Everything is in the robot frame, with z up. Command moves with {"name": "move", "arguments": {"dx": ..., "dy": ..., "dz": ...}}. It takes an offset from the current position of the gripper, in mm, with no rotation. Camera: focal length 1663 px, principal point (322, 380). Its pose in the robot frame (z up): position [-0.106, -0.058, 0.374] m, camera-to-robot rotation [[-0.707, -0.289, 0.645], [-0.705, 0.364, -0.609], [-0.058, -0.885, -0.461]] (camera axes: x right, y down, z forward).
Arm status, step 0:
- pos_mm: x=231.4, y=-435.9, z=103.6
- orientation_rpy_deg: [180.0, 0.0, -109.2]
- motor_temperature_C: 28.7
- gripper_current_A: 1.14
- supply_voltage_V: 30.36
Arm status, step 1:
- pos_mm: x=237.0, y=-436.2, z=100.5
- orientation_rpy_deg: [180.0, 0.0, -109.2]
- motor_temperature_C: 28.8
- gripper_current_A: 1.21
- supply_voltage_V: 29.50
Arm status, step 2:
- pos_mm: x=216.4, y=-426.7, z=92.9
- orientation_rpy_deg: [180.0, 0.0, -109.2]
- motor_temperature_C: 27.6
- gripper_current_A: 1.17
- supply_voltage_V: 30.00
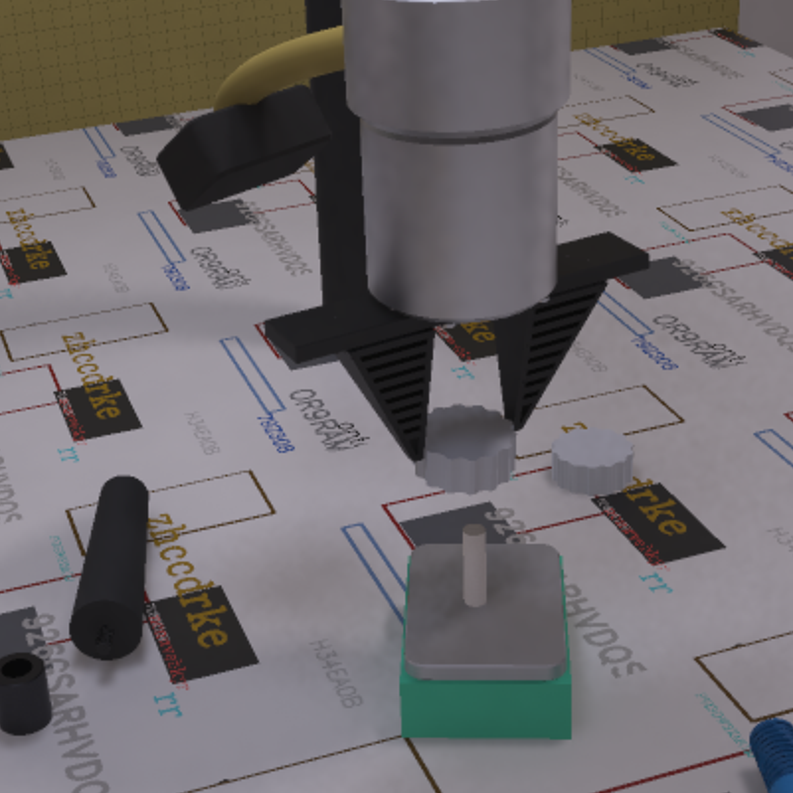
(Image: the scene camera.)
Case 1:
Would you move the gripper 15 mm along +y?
{"name": "move", "arguments": {"dx": 0.0, "dy": 15.0, "dz": 0.0}}
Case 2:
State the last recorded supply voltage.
30.00 V
